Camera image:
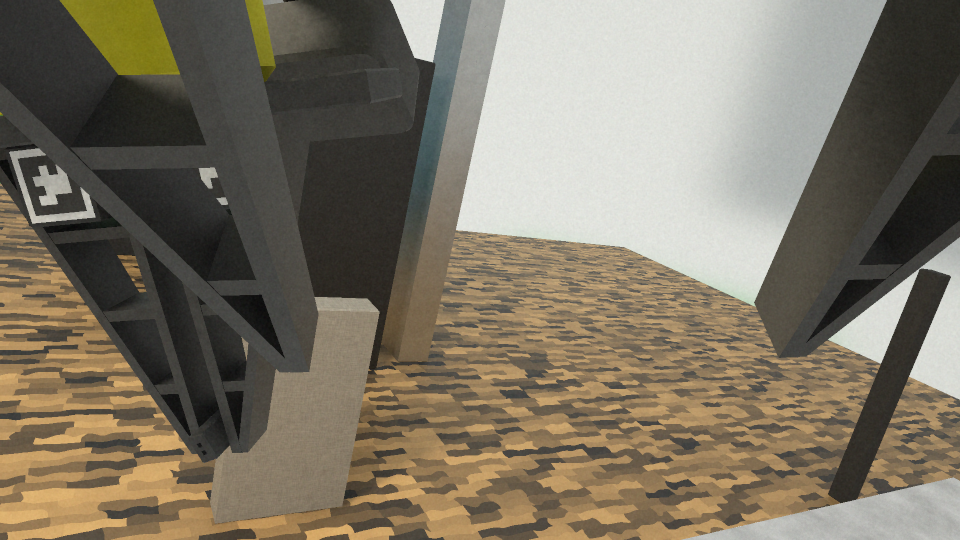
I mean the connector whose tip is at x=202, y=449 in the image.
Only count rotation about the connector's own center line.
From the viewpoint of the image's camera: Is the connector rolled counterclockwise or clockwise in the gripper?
counterclockwise
